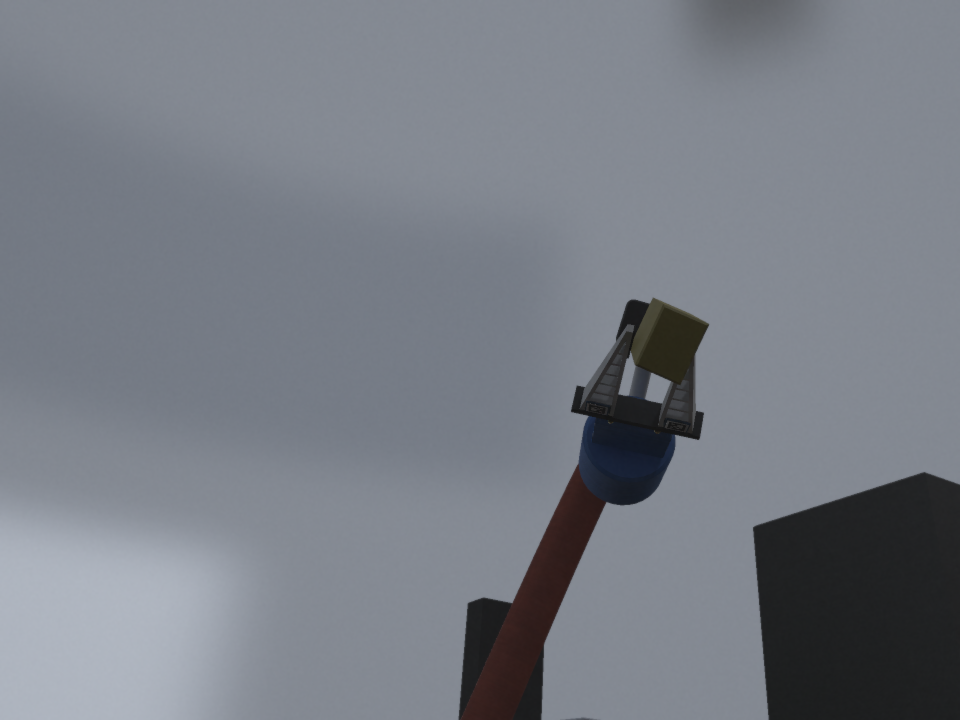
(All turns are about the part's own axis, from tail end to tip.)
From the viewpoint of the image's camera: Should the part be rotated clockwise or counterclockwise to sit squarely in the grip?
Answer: counterclockwise

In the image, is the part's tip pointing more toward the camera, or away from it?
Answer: toward

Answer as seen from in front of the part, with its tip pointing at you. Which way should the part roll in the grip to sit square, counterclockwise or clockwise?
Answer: counterclockwise

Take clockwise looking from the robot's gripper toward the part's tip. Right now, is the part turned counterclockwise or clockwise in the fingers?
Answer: counterclockwise

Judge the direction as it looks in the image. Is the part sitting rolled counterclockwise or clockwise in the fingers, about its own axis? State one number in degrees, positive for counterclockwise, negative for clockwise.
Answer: -13
